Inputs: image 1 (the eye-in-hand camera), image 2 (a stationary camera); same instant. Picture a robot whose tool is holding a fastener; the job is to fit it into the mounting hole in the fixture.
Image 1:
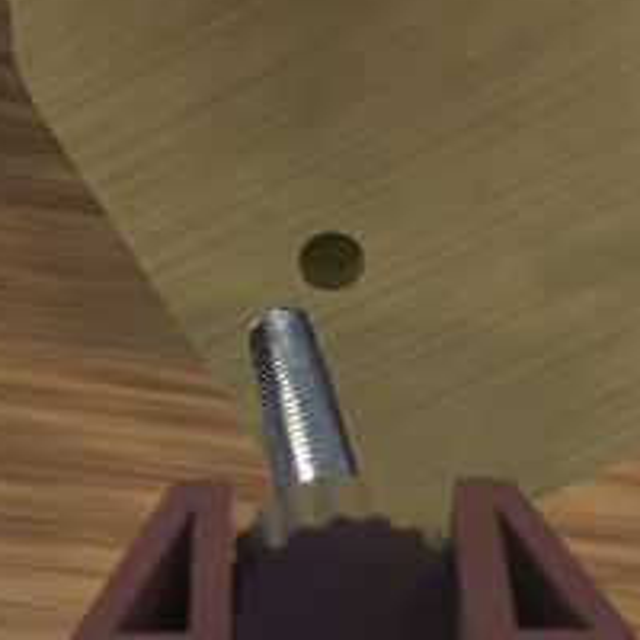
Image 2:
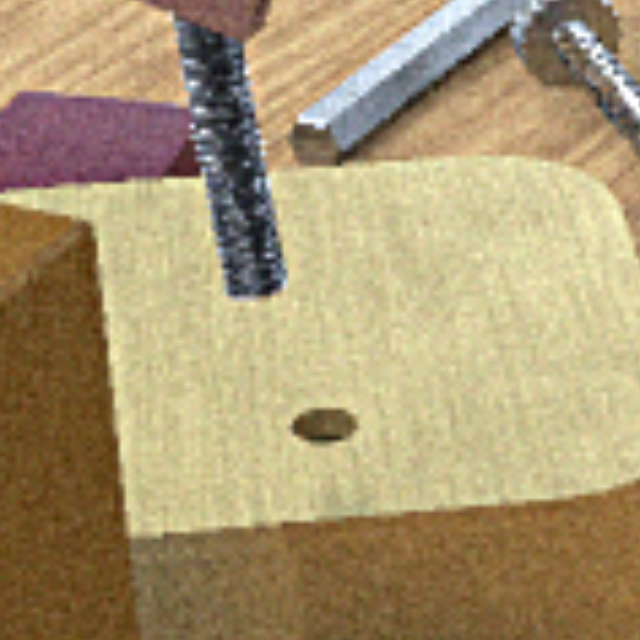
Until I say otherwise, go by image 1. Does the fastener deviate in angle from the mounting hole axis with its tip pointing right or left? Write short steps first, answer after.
Tip at [283, 336]
30 mm back along its center line: [330, 543]
If it were straight, that would be at [293, 607]
The difference has a component of 41.7 px right
At about 15.2 px/mm, that's 41.7 / 15.2 = 2.7 mm
Its rear end leans asin(2.7 / 30) = 5° that way, so its tip points left
So: Left
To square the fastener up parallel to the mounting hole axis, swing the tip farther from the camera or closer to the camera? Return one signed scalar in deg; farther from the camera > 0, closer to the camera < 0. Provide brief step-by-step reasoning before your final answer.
If it were straight, the fastener would be seen about 35° from end-on
It's seen about 27° from end-on
Its rear end leans 35 - 27 = 8° closer to the camera, so its tip points farther from the camera
So: -8
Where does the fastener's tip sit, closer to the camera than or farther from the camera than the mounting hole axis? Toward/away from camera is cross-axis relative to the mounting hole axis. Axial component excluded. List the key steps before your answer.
Image 1: tip at [283, 336], mounting hole at [331, 261]
Image 2: tip at [257, 290], mounting hole at [325, 425]
Let g be the gap along the axis, d the offset away from image 1's camera, and s the offset to the right in image 1
s ≈ -4.8 mm
In image 1 it looks 5.7 mm out along the axis: 0.54 g + 0.84 d + 0.02 s = 5.7
In image 2 it looks 12.6 mm out along the axis: 0.85 g - 0.2 d + 0.49 s = 12.6
Solving: g = 16.7 mm, d = -3.8 mm
So: Closer
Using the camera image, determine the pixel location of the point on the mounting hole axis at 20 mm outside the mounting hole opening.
[344, 395]
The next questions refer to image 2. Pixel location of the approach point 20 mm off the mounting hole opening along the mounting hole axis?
[313, 239]
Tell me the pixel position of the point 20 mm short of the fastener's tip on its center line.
[217, 80]
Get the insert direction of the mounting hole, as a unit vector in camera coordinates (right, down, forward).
[0.02, 0.84, 0.55]
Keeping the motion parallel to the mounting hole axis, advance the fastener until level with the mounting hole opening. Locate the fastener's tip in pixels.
[269, 445]
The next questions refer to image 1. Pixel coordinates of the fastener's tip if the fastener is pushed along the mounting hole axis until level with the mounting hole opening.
[279, 230]
